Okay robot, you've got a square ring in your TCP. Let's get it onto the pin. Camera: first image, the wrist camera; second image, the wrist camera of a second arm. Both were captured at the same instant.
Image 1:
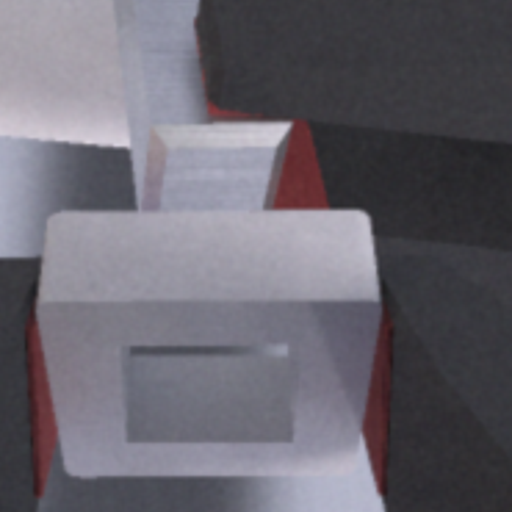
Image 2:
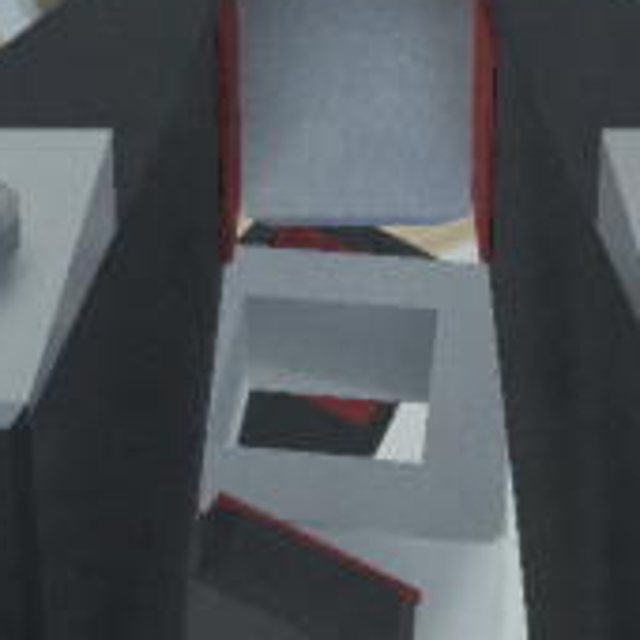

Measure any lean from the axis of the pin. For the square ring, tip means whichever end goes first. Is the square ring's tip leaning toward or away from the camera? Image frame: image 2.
It's leaning toward the camera.
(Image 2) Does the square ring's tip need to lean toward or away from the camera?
It needs to lean away from the camera.
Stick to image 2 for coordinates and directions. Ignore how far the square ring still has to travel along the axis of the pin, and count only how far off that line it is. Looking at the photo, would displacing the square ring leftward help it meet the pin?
No
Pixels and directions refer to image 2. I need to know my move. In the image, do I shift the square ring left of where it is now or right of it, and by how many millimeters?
Right of it, 2 mm
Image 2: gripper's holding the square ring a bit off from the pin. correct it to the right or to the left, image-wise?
to the right
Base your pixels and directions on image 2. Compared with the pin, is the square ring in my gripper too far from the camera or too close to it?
It's too far from the camera.
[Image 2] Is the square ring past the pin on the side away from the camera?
Yes
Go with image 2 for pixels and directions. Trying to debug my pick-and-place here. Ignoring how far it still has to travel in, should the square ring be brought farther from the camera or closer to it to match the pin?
Closer
